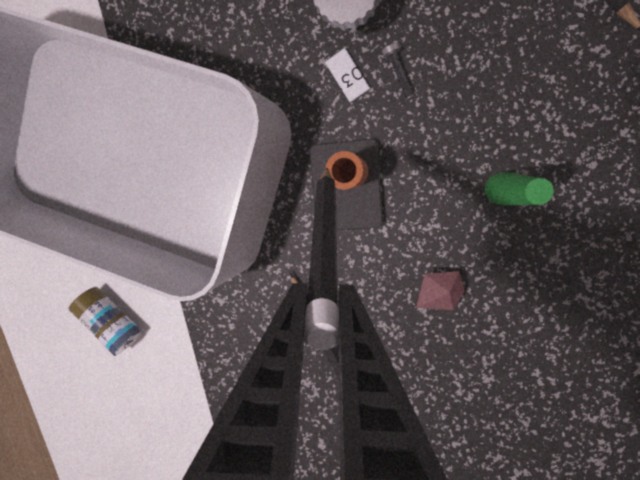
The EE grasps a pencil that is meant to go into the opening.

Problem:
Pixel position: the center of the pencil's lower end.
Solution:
(327, 168)

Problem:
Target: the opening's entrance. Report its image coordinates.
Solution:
(343, 170)

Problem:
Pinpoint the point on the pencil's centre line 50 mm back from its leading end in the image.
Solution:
(325, 217)

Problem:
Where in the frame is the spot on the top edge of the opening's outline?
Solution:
(344, 157)

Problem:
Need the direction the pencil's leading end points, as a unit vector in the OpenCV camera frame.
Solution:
[0.03, -0.51, 0.86]

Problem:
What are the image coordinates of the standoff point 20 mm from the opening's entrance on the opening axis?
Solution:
(339, 169)

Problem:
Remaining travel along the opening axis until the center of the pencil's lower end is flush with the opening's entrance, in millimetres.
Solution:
Can't tell exactly from nearly end-on: about 20 to 46 mm. A look from the side would settle it.

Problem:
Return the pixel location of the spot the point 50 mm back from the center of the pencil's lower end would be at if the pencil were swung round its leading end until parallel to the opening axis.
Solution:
(304, 164)

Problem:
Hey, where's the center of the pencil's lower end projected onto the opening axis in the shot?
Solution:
(332, 168)

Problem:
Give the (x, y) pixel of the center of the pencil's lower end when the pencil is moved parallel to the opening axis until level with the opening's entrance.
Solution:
(339, 170)

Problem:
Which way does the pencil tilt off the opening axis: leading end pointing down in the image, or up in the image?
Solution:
up
